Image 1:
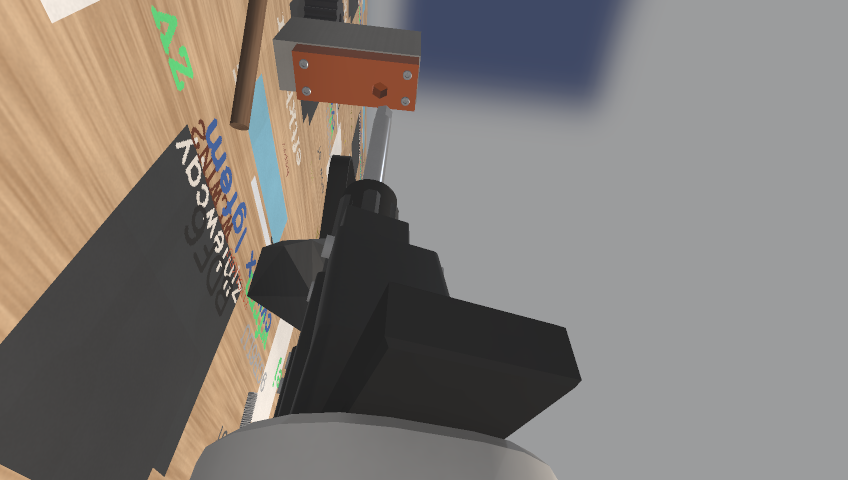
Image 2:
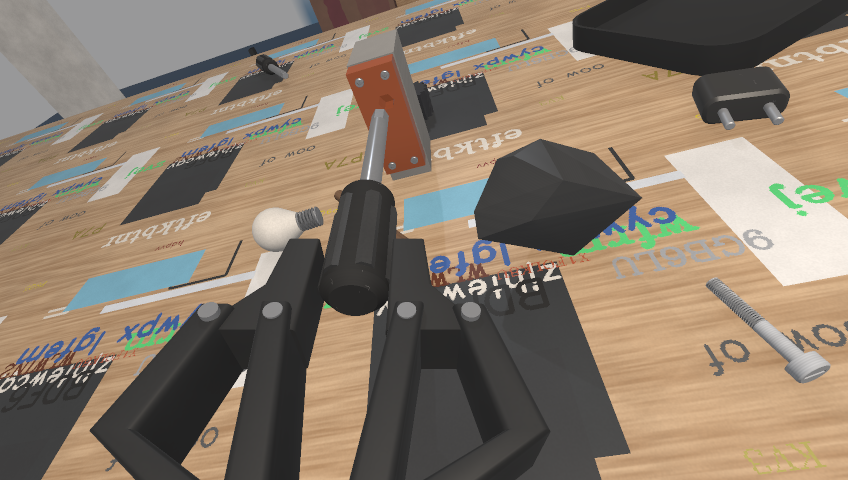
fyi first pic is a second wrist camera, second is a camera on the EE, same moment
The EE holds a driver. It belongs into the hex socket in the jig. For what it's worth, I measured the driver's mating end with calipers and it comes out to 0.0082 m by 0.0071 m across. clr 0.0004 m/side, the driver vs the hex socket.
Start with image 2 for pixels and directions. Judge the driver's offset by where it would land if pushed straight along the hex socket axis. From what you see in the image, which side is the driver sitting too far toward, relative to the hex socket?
The left
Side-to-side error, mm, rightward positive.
-2 mm
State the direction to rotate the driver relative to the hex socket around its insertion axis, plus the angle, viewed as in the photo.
counterclockwise, 16°
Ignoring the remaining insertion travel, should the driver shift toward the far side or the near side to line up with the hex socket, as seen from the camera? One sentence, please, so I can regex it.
It should shift toward the far side.
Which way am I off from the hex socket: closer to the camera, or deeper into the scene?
Closer to the camera.
